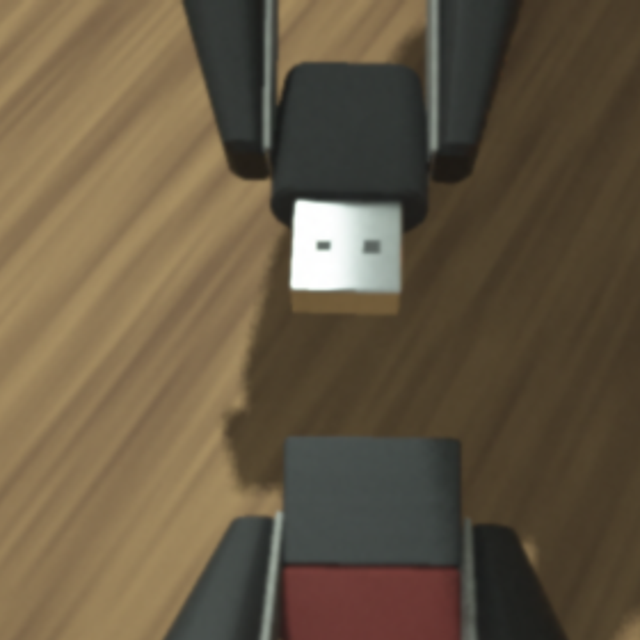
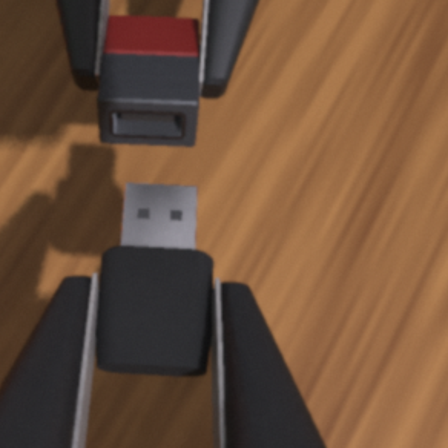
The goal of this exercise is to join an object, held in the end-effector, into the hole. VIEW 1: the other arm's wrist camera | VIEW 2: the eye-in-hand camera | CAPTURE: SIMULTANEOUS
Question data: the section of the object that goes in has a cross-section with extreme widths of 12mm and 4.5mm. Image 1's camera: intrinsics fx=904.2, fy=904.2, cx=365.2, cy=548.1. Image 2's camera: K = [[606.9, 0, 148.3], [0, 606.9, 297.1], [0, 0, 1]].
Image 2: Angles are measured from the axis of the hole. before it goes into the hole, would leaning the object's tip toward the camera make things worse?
yes

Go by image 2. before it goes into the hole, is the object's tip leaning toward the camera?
yes

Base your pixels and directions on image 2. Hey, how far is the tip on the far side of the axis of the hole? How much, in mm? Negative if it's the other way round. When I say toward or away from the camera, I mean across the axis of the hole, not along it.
-0.3
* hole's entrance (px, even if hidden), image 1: [372, 448]
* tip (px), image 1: [346, 302]
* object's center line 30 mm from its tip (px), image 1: [352, 91]
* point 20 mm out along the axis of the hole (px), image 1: [374, 270]
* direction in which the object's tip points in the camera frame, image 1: [-0.02, 0.94, -0.34]
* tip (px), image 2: [161, 190]
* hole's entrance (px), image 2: [147, 124]
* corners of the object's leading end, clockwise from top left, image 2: [125, 181], [198, 185], [195, 198], [126, 195]
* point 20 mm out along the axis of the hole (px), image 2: [142, 208]
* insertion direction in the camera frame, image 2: [0.04, -0.84, 0.54]
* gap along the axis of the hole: 16.1 mm
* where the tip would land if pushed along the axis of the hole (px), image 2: [164, 124]
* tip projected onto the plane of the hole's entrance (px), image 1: [344, 447]
